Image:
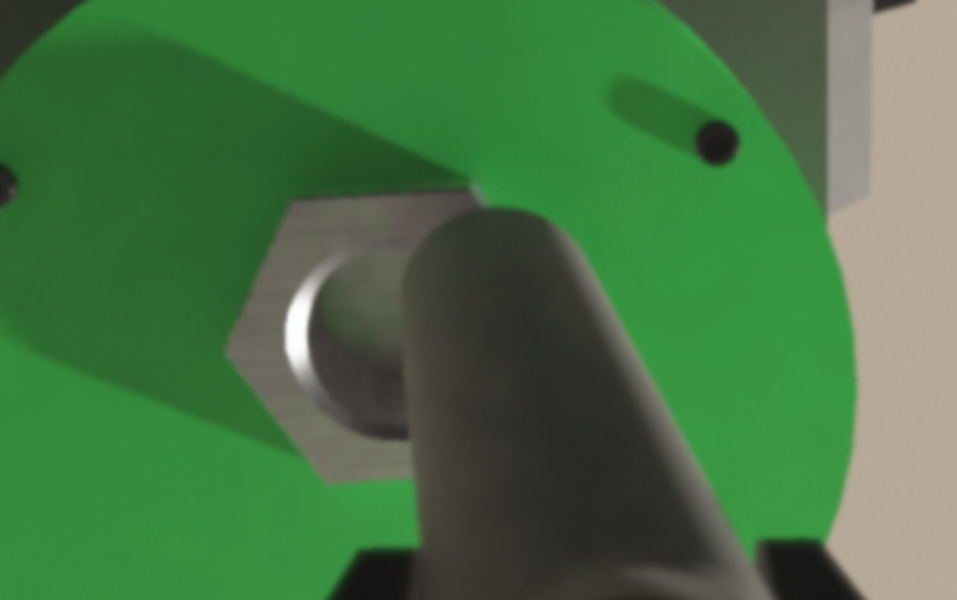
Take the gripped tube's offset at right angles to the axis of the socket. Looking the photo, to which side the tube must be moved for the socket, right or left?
Left
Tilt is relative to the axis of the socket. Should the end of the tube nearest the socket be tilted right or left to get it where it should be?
right
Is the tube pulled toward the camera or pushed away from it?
pulled
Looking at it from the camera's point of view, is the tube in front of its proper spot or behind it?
front
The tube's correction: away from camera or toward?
Away from the camera.
